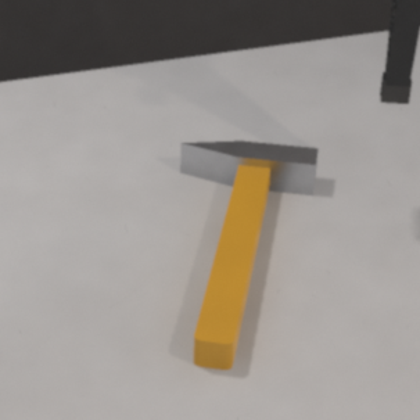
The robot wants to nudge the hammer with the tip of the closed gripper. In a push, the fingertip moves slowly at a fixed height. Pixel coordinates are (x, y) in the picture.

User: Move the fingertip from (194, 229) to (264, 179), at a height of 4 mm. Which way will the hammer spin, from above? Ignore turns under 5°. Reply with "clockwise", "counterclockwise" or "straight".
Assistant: counterclockwise
